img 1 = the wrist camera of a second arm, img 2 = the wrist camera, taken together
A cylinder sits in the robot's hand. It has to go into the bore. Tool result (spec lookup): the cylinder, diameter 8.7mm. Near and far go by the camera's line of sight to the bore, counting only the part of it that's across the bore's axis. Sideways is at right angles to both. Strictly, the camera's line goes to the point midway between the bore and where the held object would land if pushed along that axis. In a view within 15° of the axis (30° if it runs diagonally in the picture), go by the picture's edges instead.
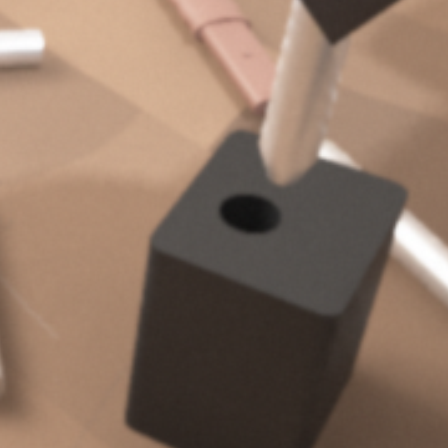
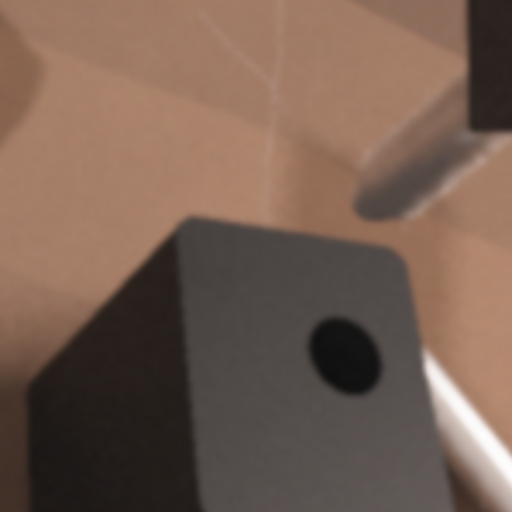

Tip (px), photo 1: (282,176)
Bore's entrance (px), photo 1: (250,213)
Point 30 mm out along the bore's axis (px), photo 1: (283,57)
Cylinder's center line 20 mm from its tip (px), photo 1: (312,59)
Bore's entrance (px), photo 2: (345,355)
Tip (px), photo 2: (367,204)
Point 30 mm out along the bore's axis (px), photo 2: (498,233)
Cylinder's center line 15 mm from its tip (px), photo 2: (444,140)
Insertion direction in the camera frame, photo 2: [-0.57, 0.54, 0.62]
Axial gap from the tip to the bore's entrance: 17.0 mm
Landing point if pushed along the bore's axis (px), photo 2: (289,275)
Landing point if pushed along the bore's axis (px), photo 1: (263,262)

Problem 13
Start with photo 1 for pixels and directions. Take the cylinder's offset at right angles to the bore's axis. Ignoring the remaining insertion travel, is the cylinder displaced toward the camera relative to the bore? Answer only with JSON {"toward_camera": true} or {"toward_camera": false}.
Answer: {"toward_camera": true}

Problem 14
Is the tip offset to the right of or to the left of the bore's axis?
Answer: Right

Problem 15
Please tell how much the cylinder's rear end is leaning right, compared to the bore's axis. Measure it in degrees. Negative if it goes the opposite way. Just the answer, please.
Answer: +1

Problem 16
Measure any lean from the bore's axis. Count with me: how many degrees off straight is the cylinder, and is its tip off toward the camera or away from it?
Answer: 3 degrees, toward the camera.

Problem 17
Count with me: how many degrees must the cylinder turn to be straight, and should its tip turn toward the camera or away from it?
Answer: 3 degrees, away from the camera.

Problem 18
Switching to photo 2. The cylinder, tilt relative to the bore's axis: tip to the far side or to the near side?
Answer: Far side

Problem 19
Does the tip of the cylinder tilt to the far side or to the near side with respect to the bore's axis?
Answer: Far side
